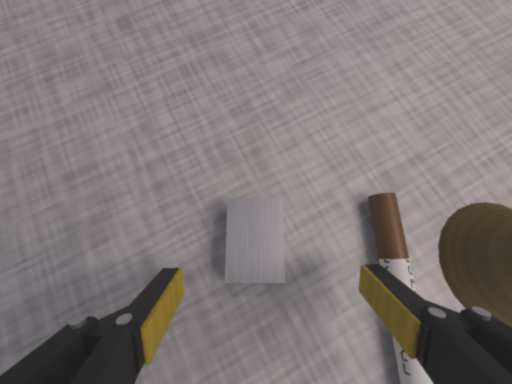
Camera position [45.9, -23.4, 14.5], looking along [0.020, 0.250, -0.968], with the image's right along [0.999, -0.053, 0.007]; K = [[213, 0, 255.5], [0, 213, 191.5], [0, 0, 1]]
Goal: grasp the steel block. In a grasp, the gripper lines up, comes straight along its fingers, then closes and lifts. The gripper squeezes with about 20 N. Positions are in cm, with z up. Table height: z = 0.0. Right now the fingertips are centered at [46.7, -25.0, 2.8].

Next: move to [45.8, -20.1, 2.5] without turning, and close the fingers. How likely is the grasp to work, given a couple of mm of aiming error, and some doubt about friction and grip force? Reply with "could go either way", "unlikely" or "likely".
could go either way

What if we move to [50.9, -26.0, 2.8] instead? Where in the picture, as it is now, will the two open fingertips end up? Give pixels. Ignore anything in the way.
[266, 297] and [443, 294]
